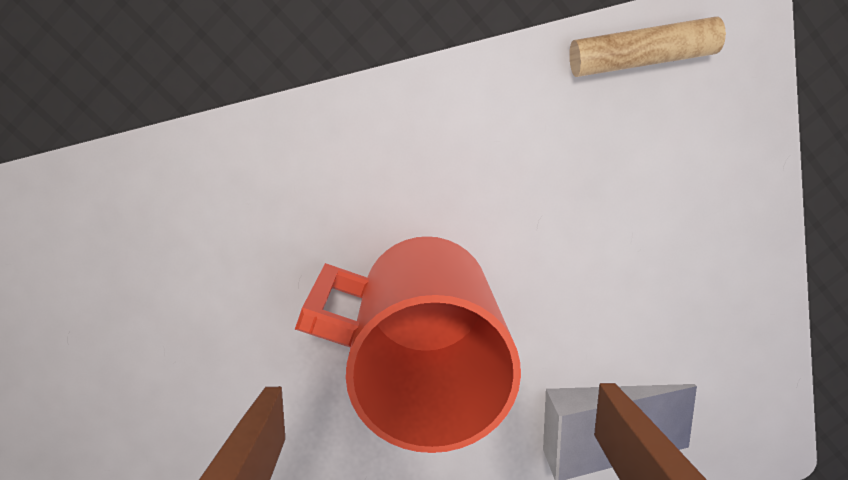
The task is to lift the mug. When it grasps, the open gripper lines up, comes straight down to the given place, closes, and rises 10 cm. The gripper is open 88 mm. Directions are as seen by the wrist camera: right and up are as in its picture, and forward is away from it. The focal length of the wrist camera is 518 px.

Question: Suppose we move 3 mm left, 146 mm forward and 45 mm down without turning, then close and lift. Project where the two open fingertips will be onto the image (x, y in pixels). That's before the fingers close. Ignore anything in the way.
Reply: [349, 406] and [505, 405]

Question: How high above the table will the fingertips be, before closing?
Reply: 62 mm

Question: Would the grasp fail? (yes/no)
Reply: yes
